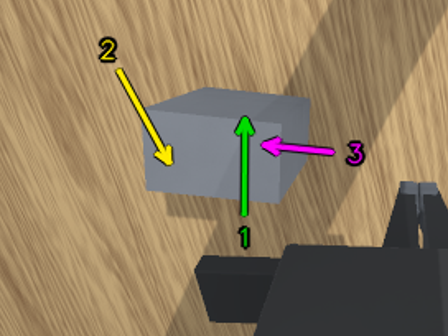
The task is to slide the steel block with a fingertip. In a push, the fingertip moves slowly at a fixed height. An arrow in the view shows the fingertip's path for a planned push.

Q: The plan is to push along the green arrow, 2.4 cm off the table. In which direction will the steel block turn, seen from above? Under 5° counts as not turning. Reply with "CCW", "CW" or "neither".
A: neither
